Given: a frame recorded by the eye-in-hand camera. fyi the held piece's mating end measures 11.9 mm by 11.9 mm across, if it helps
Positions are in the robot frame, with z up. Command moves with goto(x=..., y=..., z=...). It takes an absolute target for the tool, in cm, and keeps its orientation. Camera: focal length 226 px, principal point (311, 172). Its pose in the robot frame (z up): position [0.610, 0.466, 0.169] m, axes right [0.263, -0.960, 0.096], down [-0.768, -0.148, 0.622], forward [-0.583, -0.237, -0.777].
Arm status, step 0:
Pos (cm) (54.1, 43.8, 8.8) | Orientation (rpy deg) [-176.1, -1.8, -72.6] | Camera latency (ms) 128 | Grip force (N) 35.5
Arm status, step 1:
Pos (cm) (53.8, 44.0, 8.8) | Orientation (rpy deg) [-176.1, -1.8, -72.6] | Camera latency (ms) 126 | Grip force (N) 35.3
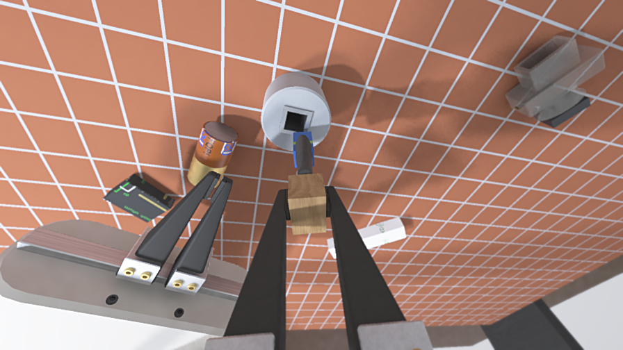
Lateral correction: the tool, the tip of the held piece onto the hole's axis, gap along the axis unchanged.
goto(x=54.8, y=44.7, z=8.8)
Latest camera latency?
126 ms
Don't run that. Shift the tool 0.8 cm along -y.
goto(x=53.8, y=43.2, z=8.8)
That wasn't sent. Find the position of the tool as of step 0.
(54.1, 43.8, 8.8)
